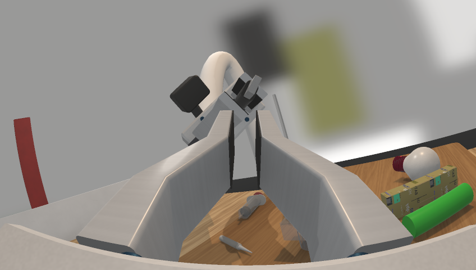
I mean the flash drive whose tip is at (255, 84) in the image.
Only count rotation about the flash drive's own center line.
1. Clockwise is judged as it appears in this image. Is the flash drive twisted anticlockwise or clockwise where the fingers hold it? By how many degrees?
18.0 degrees anticlockwise

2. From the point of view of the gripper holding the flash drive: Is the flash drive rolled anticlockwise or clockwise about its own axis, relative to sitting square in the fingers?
Clockwise

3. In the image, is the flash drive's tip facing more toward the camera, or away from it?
Toward

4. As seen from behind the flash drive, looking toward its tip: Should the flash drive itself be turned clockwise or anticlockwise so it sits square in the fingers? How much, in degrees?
18.0 degrees anticlockwise

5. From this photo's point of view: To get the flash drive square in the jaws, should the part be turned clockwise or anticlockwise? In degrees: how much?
18.0 degrees clockwise
